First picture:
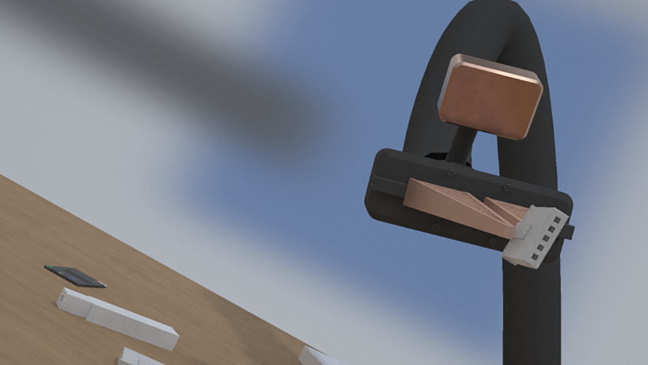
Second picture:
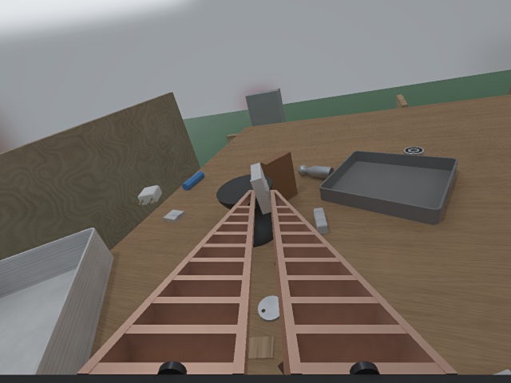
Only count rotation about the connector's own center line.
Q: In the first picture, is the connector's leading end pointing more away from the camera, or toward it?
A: Toward
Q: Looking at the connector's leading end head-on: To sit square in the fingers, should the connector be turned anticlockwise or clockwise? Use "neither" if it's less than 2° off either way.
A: Anticlockwise
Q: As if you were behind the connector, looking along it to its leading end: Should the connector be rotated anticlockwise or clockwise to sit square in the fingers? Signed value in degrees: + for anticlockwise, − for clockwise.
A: -18
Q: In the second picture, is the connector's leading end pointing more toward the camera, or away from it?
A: Away
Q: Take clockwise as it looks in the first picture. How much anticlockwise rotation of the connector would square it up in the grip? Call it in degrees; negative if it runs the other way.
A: 18
